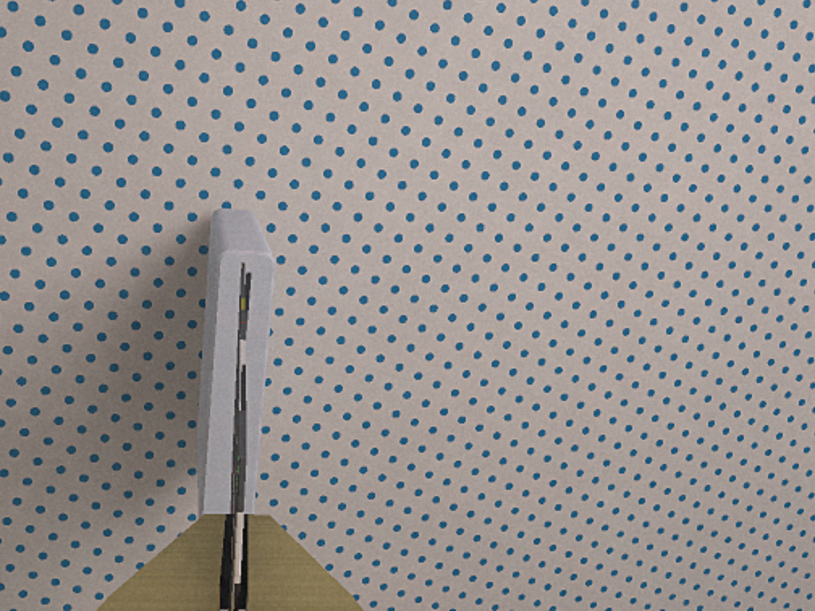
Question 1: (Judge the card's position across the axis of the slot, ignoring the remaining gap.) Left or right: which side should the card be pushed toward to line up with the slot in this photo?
right
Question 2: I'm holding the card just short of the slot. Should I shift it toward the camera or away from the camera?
I should shift it away from the camera.
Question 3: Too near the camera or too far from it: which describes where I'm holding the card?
Too near the camera.
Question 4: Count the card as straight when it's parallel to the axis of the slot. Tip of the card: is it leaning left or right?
Right.
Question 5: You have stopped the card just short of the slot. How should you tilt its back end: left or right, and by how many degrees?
Right, 4°
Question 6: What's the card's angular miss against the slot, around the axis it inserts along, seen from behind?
2 degrees counterclockwise
